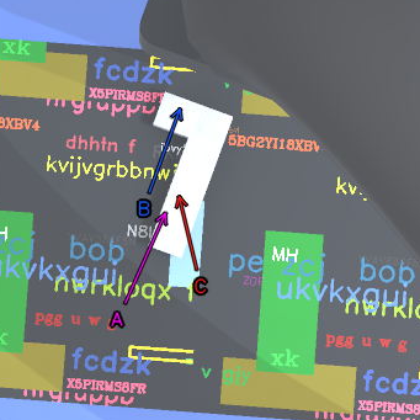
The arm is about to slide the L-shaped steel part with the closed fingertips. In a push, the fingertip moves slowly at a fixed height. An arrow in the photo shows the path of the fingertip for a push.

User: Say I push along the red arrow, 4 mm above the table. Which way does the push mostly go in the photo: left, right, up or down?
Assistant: up

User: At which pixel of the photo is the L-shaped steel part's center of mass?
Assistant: [187, 168]

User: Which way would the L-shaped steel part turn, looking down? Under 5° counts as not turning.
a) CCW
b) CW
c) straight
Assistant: b
